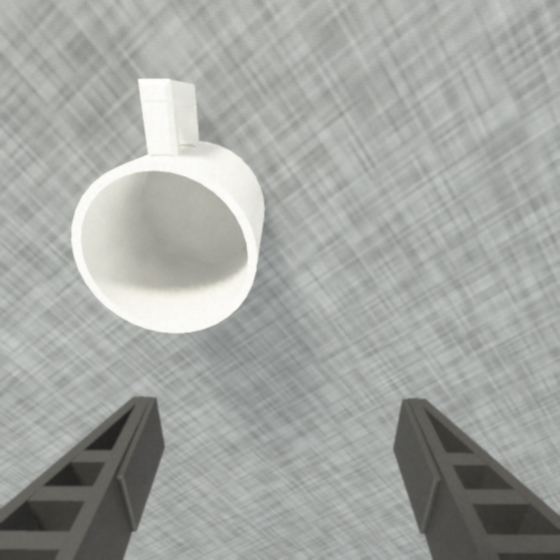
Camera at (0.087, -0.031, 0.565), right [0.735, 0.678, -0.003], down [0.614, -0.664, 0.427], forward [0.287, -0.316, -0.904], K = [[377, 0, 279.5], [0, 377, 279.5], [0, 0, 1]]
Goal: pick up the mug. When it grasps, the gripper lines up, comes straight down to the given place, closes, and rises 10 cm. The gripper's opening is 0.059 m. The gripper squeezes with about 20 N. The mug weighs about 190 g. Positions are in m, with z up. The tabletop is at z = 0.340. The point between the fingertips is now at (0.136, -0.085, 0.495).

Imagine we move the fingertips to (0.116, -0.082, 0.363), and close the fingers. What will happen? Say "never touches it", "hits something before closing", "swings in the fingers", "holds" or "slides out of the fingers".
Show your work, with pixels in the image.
Open fingertips: (203, 216) and (311, 217)
Their height above the table: 0.023 m
Way in: clear.
The fingers overlap it by 0.055 m from their tips.
Width at the pads: 0.004 m
Once gripped, the pads press on it about 10° from head-on.
Weight: about 190 g
Center of mass: (188, 212), 0.036 m horizontally from the middle of where it's gripped
The pads can hold that.
Answer: holds
